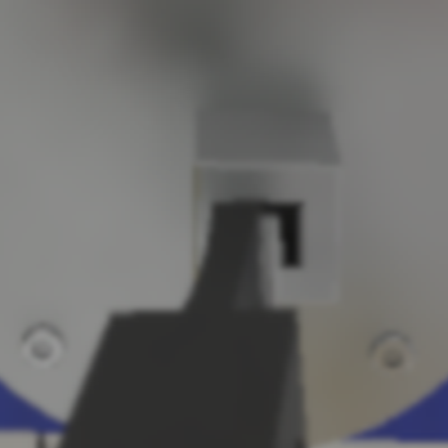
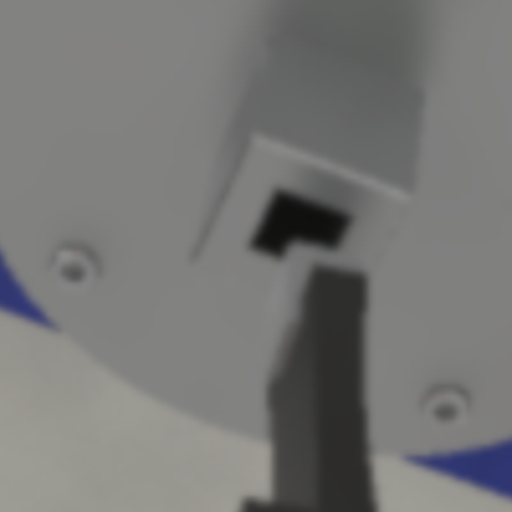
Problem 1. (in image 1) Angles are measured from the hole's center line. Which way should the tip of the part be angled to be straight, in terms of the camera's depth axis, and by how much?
Toward the camera, 2°
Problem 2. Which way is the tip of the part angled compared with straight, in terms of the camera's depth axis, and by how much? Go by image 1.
Away from the camera, 2°
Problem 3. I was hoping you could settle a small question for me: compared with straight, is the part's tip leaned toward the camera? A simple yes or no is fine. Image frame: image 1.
No
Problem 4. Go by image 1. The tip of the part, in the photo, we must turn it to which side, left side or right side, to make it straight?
left
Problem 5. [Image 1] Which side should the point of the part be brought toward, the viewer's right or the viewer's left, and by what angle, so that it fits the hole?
The viewer's left, 7°
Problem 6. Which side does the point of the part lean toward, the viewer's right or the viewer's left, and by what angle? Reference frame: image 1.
The viewer's right, 7°
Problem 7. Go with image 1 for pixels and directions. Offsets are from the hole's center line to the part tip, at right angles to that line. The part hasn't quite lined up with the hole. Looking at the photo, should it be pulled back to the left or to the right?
It should be pulled back to the right.
